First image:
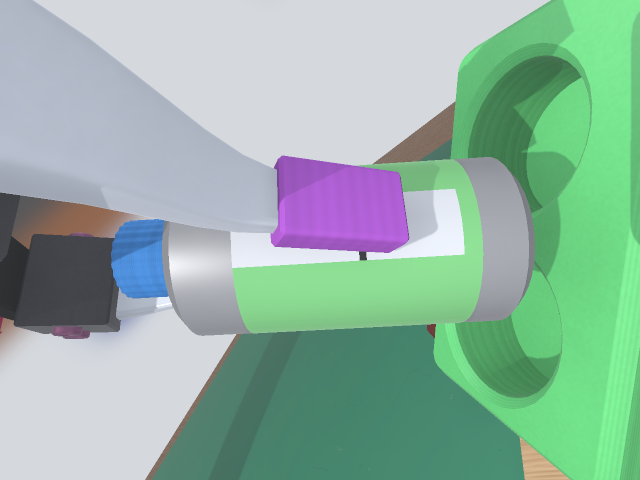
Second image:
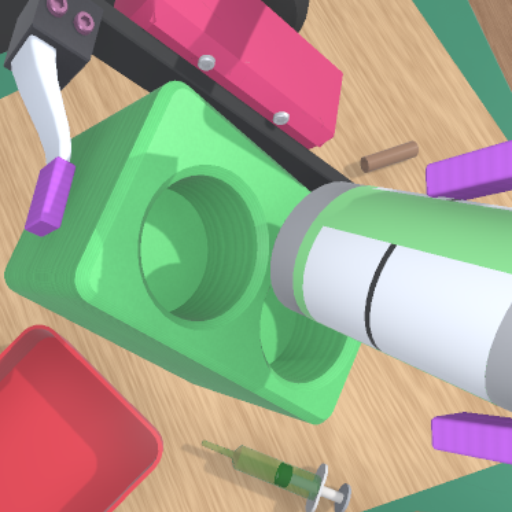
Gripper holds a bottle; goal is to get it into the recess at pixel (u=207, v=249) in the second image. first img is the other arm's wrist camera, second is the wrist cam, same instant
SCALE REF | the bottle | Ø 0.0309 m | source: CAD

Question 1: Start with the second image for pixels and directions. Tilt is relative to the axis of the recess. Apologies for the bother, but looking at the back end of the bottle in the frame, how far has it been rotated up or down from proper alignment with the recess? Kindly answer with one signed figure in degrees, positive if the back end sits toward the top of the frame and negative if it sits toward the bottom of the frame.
-16°
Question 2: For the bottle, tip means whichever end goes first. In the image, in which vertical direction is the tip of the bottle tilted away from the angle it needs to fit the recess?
Up
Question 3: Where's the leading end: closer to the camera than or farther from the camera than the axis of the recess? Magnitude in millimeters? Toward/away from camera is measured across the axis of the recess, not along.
24 mm farther
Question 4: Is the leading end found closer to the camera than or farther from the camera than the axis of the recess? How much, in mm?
24 mm farther
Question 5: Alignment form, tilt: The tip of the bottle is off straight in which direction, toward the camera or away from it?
The tip is off straight by 2° away from the camera.
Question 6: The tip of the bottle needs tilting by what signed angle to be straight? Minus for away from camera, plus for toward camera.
+2°
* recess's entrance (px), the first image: (508, 140)
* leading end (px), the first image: (495, 238)
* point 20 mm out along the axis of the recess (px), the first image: (427, 131)
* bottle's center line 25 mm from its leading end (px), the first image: (365, 245)
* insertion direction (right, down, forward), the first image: [0.97, 0.02, 0.23]
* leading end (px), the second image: (316, 247)
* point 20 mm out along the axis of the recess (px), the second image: (274, 245)
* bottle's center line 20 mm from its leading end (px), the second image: (394, 272)
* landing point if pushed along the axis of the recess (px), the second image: (282, 249)
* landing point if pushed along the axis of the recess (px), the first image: (538, 239)
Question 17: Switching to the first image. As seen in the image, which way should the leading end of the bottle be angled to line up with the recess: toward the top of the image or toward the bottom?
bottom
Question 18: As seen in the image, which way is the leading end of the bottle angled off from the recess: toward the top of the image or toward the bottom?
top
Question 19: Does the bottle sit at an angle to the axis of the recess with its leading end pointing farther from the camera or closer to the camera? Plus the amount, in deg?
14° closer
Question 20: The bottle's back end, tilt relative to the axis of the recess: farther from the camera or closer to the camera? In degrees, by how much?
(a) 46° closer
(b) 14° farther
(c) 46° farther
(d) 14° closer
b
